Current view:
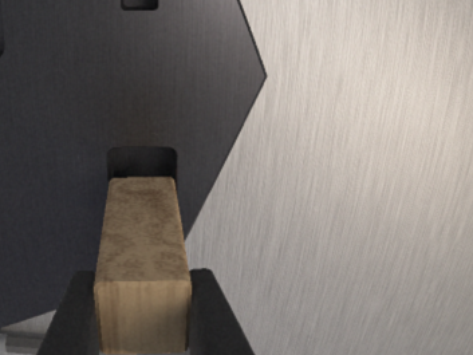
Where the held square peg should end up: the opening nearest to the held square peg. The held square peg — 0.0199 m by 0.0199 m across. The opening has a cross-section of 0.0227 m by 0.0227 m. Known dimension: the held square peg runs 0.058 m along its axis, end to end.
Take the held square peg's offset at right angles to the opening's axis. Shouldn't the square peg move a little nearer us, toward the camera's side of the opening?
Yes

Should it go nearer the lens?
Yes

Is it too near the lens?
No

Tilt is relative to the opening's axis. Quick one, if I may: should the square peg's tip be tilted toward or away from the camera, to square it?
Toward

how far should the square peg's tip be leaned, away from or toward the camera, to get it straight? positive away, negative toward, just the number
-2°
